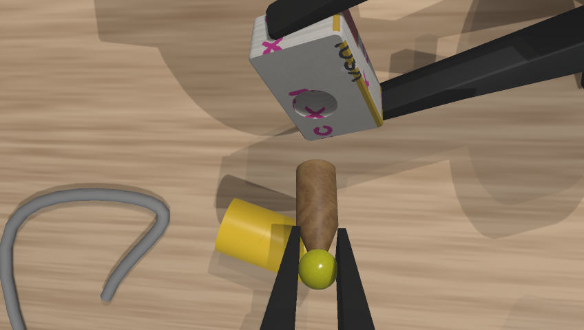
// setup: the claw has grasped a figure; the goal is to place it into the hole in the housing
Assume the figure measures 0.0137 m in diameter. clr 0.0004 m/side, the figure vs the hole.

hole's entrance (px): [314, 104]
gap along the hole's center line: 11 mm
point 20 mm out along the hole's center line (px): [312, 157]
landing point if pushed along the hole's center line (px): [316, 142]
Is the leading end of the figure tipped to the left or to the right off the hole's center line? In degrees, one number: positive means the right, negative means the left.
-2.9
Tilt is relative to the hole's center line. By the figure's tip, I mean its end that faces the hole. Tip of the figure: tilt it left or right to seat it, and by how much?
Right by 2.9°
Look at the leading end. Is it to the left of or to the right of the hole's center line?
right
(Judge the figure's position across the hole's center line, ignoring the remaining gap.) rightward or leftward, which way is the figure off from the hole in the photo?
rightward
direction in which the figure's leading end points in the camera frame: [0.01, -0.86, 0.52]
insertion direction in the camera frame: [0.06, -0.86, 0.51]
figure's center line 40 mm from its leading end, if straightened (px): [311, 282]
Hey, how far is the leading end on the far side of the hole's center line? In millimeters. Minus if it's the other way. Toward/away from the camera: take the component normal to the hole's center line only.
21
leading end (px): [315, 169]
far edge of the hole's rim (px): [314, 118]
